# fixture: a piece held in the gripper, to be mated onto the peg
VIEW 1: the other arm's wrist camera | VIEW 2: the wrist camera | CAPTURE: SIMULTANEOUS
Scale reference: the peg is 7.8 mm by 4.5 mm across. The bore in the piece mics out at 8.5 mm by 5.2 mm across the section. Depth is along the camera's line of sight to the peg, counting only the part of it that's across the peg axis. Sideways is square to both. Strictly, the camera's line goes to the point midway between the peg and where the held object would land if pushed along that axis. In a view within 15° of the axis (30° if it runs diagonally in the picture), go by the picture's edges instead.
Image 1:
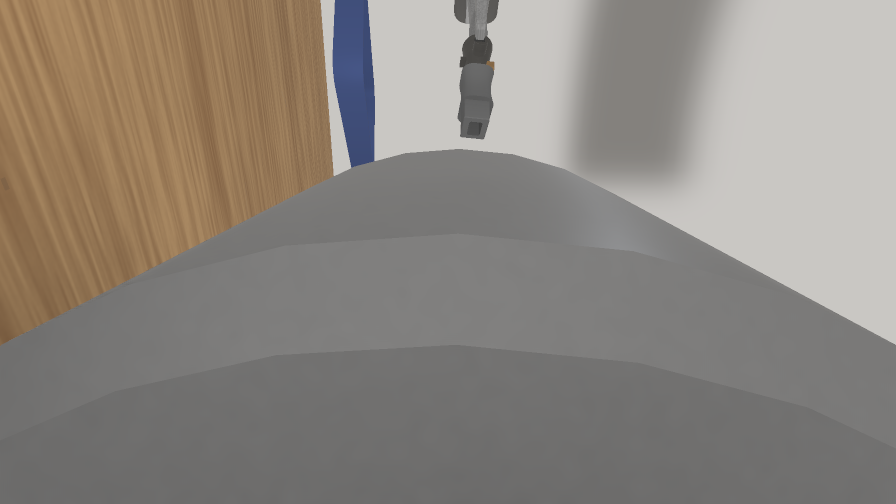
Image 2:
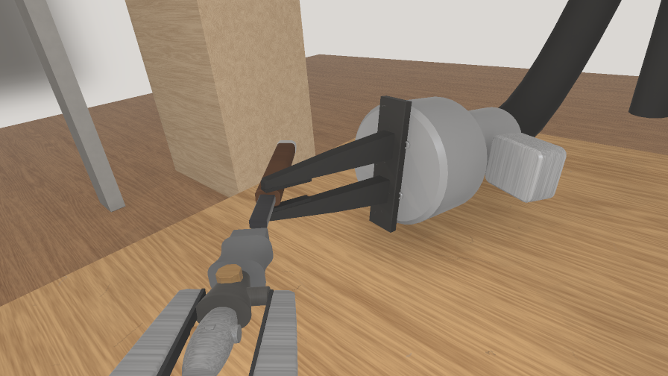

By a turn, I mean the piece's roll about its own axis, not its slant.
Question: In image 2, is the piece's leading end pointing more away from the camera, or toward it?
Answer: Away

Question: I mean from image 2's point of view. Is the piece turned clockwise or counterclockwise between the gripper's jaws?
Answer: Counterclockwise

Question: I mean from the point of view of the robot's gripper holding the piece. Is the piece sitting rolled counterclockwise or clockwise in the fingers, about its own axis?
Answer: Counterclockwise

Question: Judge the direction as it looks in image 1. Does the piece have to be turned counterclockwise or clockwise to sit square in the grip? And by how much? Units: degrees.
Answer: 5° counterclockwise
